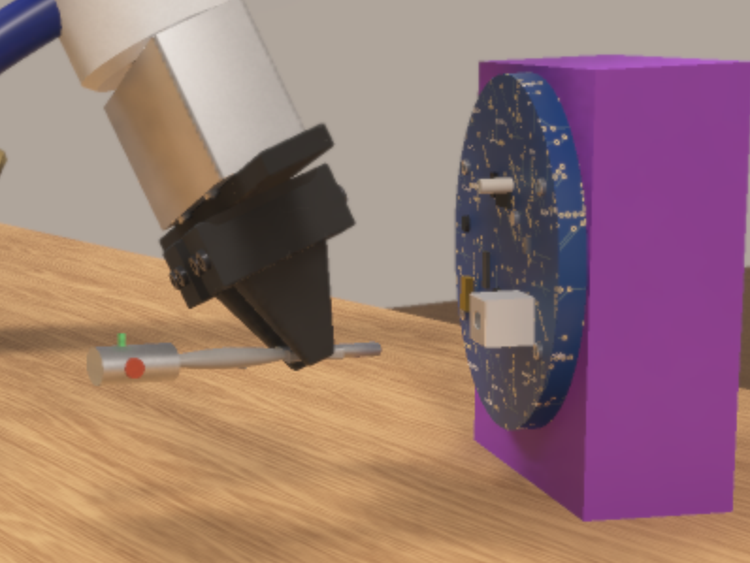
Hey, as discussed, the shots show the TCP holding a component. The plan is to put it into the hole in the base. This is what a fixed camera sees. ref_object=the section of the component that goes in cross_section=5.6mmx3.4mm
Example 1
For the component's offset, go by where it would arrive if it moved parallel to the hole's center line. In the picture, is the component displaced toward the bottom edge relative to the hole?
Yes
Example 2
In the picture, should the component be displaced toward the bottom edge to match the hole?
No
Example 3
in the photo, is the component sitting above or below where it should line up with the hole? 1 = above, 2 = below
2
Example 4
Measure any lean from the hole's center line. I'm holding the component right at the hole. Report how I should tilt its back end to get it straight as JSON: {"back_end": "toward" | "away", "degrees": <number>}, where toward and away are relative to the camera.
{"back_end": "away", "degrees": 13}
